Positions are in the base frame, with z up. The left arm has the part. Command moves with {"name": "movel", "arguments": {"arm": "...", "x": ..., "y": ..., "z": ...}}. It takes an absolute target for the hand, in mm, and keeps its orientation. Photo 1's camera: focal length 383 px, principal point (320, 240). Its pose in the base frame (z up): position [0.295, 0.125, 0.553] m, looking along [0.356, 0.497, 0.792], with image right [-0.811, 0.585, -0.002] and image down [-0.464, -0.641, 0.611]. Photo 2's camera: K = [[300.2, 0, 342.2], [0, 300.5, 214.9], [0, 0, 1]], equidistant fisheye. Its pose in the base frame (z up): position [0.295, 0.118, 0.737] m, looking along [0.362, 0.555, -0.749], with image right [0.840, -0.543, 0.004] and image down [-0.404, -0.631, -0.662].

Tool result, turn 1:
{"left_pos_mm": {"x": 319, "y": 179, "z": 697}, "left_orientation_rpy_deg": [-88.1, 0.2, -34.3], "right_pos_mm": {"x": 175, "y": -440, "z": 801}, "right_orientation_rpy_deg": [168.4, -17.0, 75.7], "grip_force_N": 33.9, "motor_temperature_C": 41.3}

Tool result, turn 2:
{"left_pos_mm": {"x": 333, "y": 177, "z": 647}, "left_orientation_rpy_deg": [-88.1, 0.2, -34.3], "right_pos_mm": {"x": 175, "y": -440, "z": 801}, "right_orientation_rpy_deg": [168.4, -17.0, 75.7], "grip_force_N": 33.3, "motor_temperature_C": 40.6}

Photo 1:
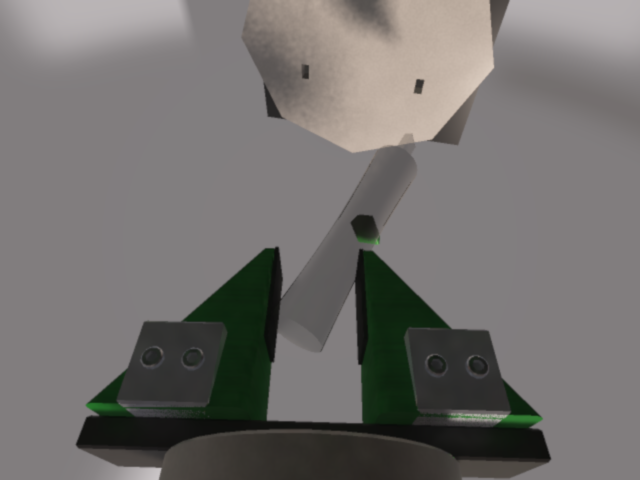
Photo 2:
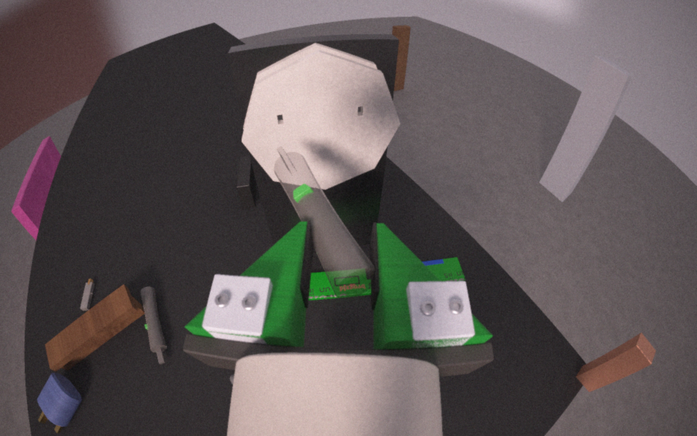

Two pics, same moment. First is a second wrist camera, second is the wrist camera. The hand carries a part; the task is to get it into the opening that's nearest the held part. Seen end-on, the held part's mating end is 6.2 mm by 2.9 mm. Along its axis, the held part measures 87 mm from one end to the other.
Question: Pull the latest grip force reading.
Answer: 33.3 N
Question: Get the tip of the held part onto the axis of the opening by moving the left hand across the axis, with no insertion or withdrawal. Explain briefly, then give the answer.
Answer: Now at {"x": 333, "y": 177, "z": 647}
Move by {"x": 0, "y": 0, "z": -1}
x: 333 + 0 = 333
y: 177 + 0 = 177
z: 647 - 1 = 646
=> {"name": "movel", "arguments": {"arm": "left", "x": 333, "y": 177, "z": 646}}
